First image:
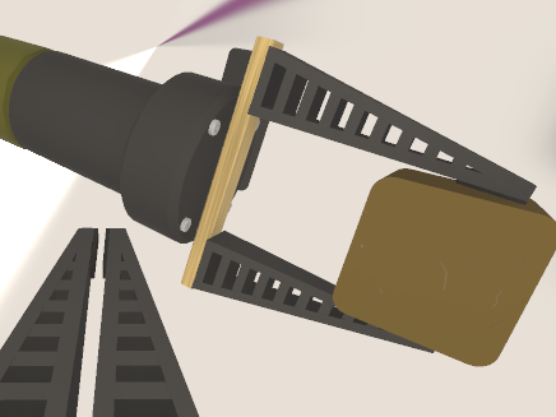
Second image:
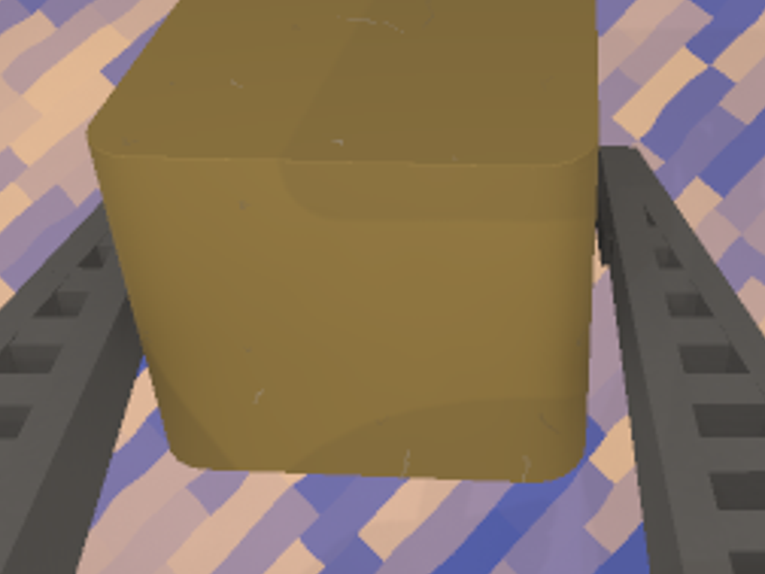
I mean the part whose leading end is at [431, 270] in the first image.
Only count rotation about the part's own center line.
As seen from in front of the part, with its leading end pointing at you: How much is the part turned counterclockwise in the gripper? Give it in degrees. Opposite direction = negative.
+5
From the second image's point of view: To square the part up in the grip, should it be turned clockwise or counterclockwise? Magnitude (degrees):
Counterclockwise, 5 degrees
